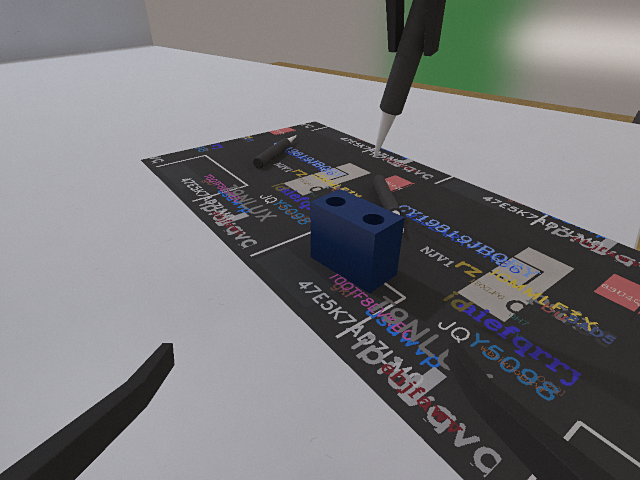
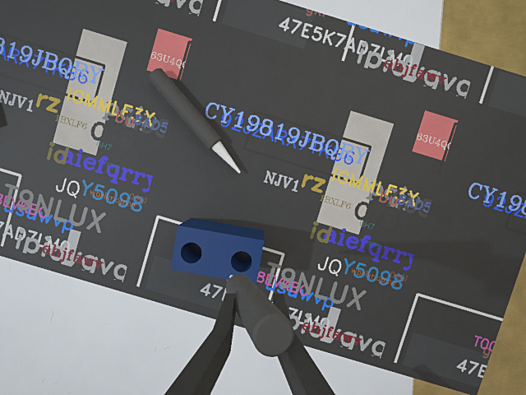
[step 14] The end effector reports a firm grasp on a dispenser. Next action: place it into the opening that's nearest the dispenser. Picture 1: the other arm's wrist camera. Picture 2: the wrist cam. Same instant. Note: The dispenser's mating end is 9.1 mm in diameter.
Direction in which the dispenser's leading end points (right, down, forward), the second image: [-0.21, 0.03, 0.98]
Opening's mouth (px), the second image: [241, 261]
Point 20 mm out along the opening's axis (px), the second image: [239, 268]
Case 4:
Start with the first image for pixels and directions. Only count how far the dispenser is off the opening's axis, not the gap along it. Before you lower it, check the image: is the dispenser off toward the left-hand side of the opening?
Yes
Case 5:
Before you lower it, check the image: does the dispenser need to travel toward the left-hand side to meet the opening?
No
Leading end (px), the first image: [374, 156]
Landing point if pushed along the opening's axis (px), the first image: [370, 217]
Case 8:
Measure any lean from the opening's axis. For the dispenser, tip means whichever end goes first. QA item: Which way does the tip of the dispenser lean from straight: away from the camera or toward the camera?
The tip leans 2° away from the camera.
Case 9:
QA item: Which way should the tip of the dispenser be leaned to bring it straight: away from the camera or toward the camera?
The tip should be leaned 2° toward the camera.
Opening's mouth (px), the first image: [373, 219]
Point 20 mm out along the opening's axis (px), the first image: [375, 192]
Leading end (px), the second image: [231, 276]
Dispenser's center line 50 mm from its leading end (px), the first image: [402, 75]
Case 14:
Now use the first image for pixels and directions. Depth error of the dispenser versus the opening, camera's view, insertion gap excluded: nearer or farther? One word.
farther
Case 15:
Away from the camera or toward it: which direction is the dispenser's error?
Away from the camera.
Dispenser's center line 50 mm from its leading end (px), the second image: [245, 296]
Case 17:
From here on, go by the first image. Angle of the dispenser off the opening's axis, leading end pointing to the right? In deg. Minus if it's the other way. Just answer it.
-13
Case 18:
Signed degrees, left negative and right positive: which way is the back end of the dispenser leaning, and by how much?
+13°
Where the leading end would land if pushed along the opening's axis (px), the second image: [236, 260]
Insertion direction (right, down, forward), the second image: [0.00, -0.05, 1.00]
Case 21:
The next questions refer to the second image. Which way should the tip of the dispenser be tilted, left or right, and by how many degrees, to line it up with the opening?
Right, 12 degrees
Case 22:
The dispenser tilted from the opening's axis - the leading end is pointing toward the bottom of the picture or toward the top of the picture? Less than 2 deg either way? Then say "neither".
Down
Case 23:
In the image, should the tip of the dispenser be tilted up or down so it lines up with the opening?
up
